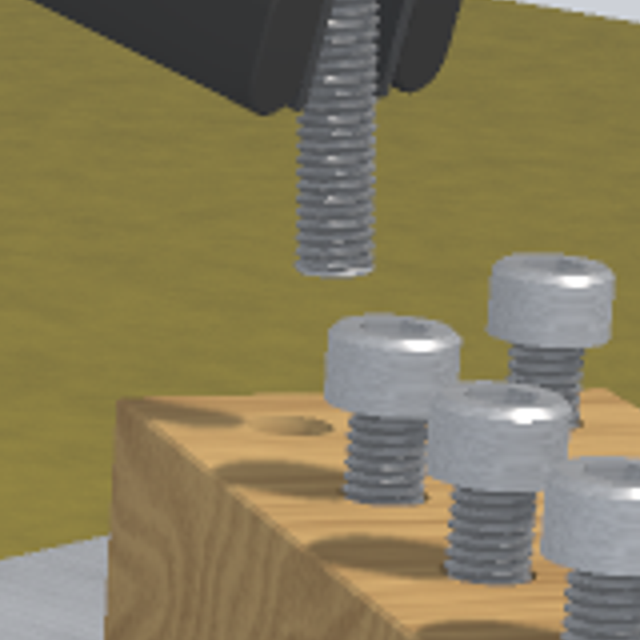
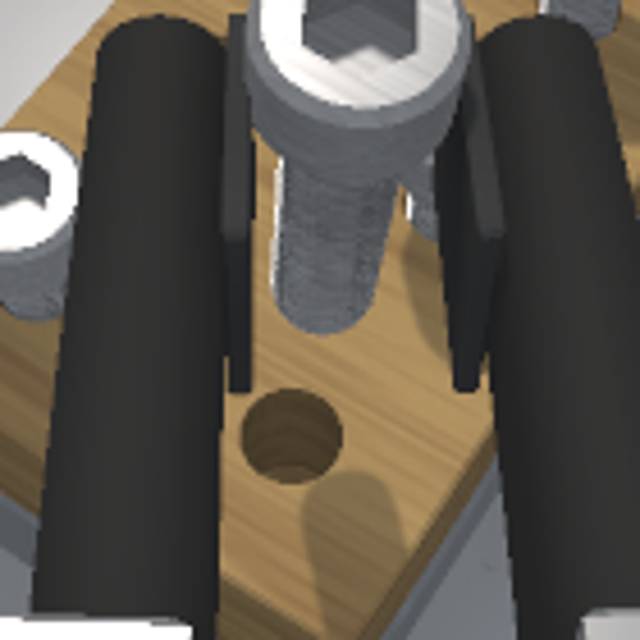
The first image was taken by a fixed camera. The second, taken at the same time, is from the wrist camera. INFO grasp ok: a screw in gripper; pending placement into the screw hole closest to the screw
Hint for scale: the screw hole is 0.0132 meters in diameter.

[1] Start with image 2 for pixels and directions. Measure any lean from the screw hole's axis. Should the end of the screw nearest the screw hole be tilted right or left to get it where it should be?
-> right
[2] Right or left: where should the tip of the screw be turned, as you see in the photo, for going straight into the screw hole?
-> right
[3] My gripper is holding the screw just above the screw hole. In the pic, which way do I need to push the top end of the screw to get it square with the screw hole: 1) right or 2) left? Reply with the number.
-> 2
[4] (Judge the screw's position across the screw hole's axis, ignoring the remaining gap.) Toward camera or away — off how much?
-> 9 mm away from the camera.
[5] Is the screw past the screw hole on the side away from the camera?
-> Yes
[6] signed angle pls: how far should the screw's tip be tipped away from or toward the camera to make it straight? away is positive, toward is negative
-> -2.4°
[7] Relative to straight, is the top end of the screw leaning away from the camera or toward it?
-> It leans 2.4 degrees toward the camera.
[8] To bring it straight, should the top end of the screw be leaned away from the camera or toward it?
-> Lean it 2.4 degrees away from the camera.
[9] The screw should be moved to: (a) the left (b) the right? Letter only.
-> a
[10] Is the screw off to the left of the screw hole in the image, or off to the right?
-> It's off to the right.
